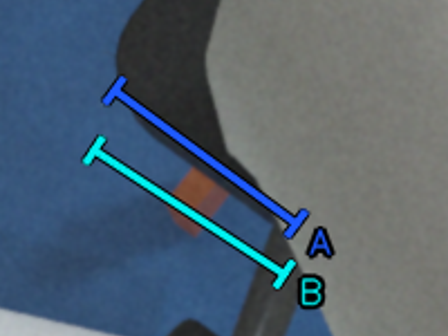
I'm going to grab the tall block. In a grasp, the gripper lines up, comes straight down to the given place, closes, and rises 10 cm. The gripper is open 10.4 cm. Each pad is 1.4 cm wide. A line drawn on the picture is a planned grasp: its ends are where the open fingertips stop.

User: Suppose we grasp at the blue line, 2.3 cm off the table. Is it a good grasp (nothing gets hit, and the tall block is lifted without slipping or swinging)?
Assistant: Yes.
